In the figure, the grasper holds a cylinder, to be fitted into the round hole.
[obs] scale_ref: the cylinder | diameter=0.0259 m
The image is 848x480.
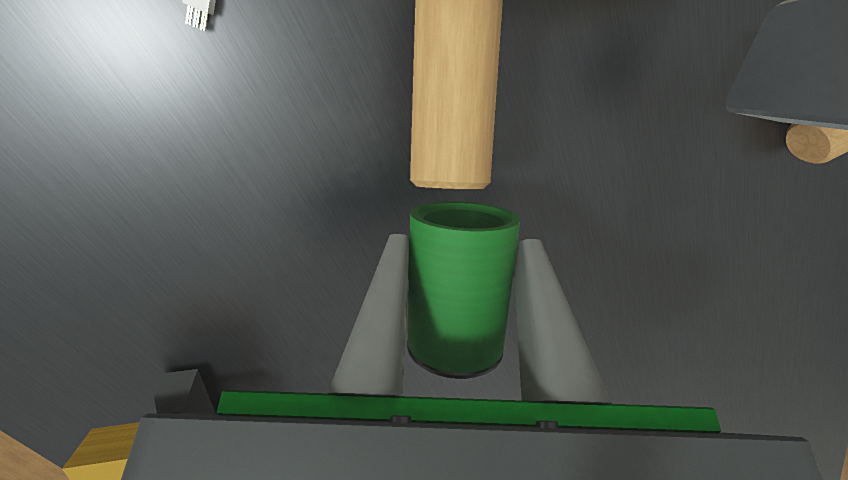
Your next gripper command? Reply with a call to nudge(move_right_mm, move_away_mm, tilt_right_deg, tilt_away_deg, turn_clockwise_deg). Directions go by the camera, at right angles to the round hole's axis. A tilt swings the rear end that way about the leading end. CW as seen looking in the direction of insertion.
nudge(5.4, -1.0, 1, -9, 0)
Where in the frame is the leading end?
x=449, y=187
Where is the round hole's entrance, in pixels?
x=464, y=214
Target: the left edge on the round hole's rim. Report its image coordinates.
x=424, y=211
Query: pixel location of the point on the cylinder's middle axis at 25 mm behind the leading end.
x=453, y=107
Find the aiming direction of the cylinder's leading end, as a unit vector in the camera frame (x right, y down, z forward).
[-0.04, 0.98, 0.18]
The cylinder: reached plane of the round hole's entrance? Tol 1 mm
no
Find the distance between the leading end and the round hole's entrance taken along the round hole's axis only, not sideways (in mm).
8.5
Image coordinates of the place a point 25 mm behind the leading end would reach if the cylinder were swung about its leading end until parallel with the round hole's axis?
x=454, y=105
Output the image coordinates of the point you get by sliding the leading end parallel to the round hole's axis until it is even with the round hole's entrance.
x=448, y=212
